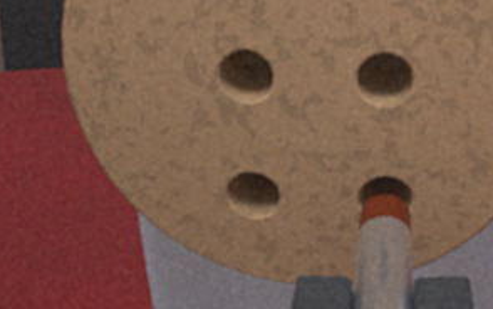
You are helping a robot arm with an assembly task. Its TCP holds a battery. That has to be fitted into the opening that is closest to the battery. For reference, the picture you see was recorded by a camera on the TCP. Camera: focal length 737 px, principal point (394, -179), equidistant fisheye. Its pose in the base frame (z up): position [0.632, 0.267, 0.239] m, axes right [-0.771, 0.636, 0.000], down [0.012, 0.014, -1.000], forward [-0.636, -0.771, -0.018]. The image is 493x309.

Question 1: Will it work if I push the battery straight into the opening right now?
Yes. It's lined up and straight, so push it straight in.
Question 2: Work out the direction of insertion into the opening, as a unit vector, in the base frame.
[-0.64, -0.77, 0.00]
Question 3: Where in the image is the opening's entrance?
(385, 199)
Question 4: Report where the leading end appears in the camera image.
(385, 214)
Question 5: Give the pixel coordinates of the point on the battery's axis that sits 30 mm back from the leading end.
(383, 300)
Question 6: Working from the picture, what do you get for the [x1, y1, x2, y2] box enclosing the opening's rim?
[358, 177, 412, 221]
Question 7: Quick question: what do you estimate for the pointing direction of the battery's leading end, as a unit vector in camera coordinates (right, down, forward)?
[0.00, -0.02, 1.00]
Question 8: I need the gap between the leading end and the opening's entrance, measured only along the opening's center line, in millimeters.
6.5 mm
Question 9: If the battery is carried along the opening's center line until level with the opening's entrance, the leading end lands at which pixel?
(385, 199)
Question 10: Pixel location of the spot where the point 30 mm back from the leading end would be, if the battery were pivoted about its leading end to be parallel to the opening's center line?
(383, 300)
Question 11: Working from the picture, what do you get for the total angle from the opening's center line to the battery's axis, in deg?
0 deg
